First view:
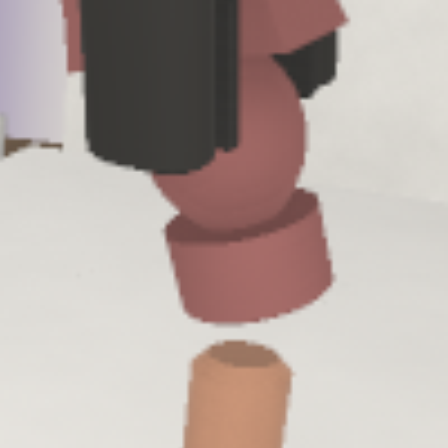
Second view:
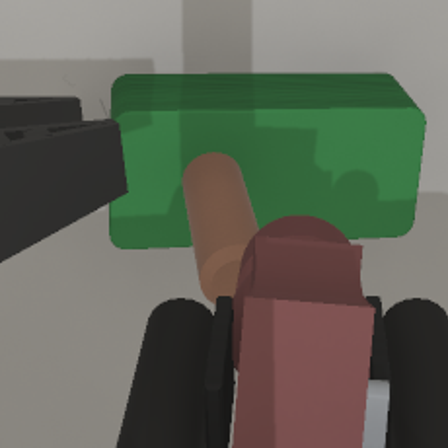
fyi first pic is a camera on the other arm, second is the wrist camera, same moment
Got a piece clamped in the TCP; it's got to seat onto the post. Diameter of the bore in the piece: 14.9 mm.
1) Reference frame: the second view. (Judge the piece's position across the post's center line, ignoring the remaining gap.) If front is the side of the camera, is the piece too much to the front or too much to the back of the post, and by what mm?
Too much to the front, 1 mm.
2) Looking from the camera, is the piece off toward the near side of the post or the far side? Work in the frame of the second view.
Near side
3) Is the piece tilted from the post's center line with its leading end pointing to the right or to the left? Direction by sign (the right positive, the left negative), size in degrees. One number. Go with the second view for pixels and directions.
+8
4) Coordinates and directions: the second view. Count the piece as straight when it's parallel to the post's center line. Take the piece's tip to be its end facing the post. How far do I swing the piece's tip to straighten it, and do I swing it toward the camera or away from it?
16°, toward the camera
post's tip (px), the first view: (243, 354)
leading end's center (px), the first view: (257, 291)
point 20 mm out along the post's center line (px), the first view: (259, 208)
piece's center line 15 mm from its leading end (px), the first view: (236, 191)
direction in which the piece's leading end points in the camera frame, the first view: [0.25, 0.90, 0.35]
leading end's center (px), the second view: (299, 272)
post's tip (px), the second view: (237, 282)
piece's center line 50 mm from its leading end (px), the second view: (297, 416)
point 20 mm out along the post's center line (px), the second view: (253, 352)
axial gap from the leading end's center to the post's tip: 5 mm
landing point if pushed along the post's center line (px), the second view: (293, 256)
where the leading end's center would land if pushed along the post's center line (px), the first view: (253, 326)
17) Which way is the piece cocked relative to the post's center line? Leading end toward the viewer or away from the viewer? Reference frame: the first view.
away
